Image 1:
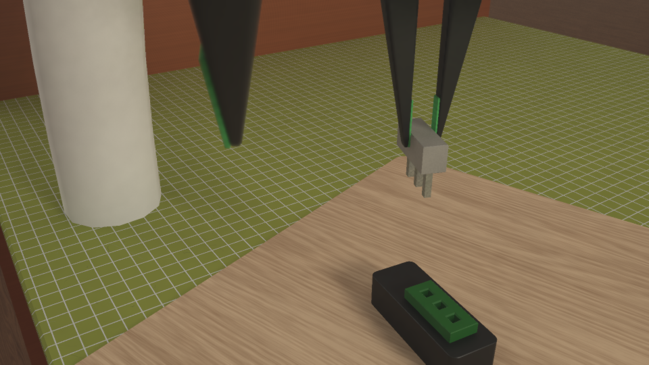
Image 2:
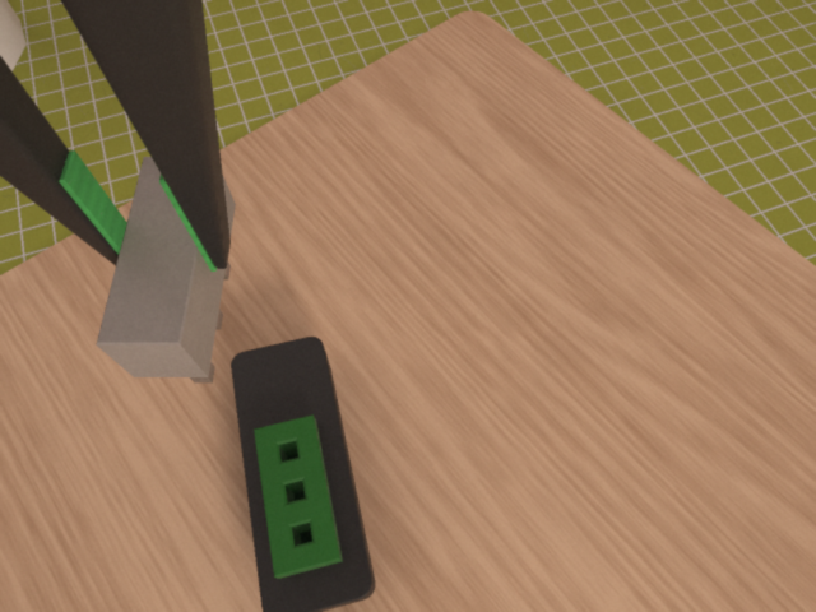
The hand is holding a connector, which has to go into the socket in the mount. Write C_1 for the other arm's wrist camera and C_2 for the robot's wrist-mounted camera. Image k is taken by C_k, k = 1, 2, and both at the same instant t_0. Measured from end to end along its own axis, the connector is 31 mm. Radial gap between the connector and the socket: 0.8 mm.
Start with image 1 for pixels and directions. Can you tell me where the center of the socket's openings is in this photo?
[440, 304]
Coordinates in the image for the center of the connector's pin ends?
[417, 185]
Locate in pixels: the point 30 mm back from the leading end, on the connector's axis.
[422, 133]
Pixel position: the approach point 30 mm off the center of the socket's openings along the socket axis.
[445, 260]
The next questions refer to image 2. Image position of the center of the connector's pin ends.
[213, 321]
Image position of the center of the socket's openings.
[294, 491]
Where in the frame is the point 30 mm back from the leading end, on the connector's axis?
[162, 245]
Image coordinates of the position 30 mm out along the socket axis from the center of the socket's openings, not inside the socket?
[274, 469]
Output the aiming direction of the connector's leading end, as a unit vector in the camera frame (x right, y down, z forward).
[0.00, 0.45, 0.89]
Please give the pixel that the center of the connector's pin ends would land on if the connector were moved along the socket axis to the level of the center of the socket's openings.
[273, 410]
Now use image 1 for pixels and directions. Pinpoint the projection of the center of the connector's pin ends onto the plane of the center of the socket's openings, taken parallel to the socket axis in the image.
[410, 280]
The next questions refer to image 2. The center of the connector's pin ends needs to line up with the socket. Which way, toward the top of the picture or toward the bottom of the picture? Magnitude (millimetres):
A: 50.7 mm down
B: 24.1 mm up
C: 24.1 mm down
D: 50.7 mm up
C
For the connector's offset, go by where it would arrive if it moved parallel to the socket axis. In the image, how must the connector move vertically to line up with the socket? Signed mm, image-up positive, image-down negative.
-24.1 mm
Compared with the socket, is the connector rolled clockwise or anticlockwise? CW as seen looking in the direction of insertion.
Clockwise
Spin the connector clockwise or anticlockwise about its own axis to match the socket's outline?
Anticlockwise
